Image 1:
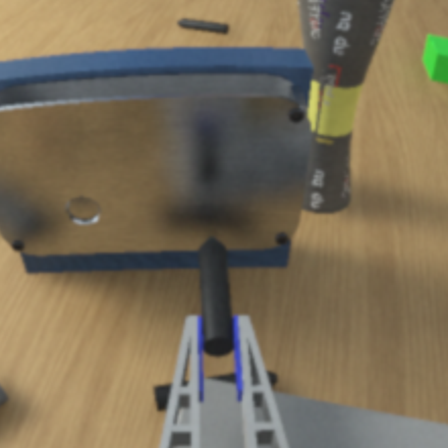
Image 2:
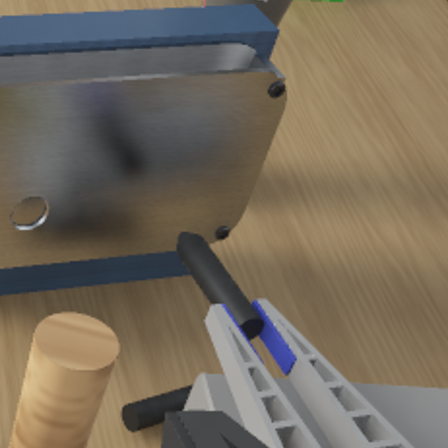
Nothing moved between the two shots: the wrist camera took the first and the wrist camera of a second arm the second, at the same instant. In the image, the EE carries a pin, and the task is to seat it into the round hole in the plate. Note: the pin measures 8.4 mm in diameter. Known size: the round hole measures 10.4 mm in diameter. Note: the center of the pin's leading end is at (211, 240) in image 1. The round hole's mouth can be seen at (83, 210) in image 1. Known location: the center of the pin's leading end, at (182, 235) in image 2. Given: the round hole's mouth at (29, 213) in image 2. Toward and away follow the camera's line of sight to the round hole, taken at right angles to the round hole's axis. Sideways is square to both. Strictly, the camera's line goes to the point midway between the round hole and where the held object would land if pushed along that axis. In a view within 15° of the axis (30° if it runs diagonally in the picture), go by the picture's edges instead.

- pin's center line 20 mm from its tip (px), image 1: (215, 287)
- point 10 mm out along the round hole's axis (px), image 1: (79, 230)
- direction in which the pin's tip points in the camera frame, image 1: [-0.01, -0.79, 0.61]
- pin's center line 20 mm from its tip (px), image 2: (213, 279)
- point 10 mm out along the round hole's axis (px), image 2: (41, 234)
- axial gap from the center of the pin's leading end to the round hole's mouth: 15 mm
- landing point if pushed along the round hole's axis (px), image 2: (160, 203)
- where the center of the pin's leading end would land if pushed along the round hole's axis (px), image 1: (210, 208)
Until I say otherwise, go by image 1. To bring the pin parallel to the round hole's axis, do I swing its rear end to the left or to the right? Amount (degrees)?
left, 0.4 degrees
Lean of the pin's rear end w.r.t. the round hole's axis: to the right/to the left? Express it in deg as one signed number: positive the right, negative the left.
0.4
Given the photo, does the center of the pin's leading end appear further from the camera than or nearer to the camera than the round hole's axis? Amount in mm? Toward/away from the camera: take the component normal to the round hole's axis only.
nearer, 5 mm
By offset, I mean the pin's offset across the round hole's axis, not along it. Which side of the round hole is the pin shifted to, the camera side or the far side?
The camera side, 5 mm.
